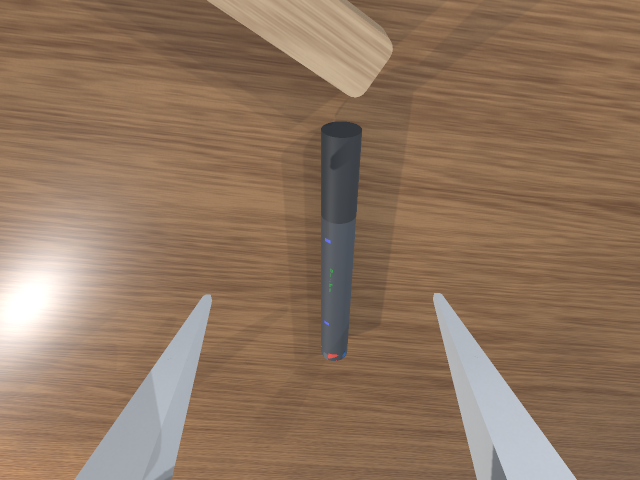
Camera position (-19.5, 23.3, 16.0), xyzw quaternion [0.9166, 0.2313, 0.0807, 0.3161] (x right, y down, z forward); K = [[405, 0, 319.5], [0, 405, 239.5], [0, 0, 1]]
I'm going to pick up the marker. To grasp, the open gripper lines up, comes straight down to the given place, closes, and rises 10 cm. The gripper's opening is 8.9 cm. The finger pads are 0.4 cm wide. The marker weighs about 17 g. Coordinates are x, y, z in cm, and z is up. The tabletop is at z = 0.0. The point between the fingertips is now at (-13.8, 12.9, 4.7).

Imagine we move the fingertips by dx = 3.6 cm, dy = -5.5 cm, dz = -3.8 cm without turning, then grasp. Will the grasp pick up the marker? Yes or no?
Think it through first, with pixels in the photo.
Open fingertips: (254, 328) and (409, 327)
Their height above the table: 0.8 cm
Way in: clear.
The fingers overlap it by 0.8 cm from their tips.
Width at the pads: 1.5 cm
Once gripped, the pads press on it about 5° from head-on.
Weight: about 17 g
Center of mass: (337, 262), 5.0 cm horizontally from the middle of where it's gripped
The pads can hold that.
Answer: Yes

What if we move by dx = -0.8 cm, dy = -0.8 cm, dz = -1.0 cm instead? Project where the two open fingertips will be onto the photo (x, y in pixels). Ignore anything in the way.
(191, 285) and (401, 283)

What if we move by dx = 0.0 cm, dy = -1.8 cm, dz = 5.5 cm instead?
(156, 457) and (437, 455)

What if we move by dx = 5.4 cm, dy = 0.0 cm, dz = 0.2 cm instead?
(329, 341) and (533, 340)

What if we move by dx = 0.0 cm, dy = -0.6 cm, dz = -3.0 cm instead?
(220, 258) and (411, 256)

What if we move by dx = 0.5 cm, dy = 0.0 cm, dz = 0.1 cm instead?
(223, 304) and (445, 302)

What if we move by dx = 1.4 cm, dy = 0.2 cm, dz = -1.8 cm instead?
(252, 276) and (453, 274)
